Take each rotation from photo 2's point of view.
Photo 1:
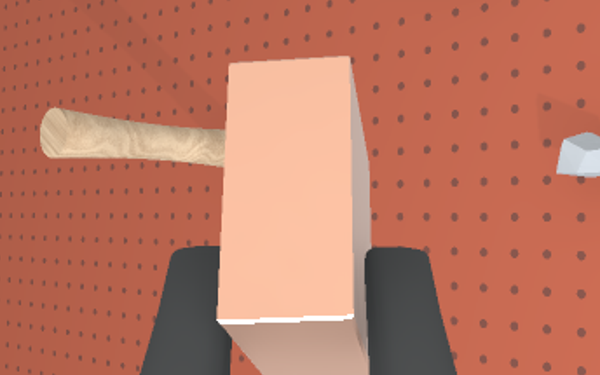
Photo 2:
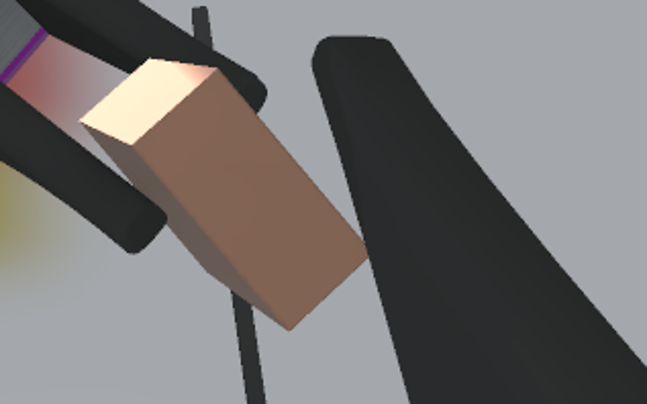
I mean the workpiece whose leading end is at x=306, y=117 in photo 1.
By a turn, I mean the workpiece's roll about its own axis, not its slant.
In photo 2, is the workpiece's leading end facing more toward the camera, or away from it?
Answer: Toward
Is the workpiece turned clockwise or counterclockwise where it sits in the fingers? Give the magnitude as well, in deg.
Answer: 8 degrees clockwise
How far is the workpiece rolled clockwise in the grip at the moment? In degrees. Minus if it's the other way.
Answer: 8
